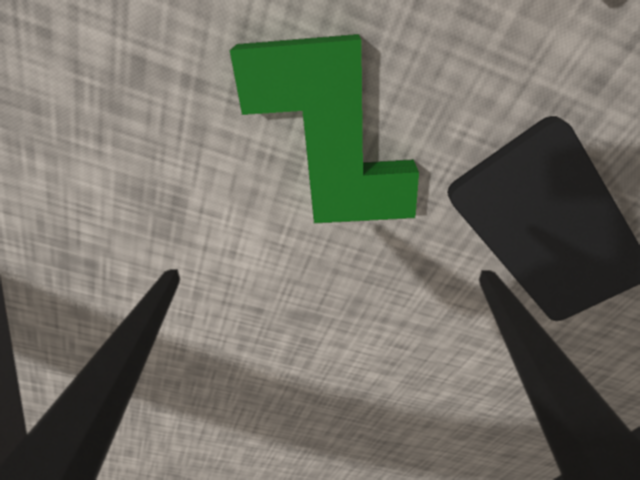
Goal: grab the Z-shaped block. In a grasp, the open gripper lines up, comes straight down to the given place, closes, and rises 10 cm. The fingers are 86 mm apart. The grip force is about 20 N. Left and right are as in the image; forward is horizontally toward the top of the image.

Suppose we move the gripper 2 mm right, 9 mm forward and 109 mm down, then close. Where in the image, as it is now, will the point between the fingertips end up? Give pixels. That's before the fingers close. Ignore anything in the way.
[332, 118]

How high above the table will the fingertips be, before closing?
6 mm

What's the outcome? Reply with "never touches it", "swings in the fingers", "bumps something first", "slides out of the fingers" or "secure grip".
secure grip

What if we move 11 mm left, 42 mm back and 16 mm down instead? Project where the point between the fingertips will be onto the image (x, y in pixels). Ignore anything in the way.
[299, 328]

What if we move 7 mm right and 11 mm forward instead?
[355, 245]

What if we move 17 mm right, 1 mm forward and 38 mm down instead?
[374, 204]

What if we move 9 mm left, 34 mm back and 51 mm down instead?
[306, 256]
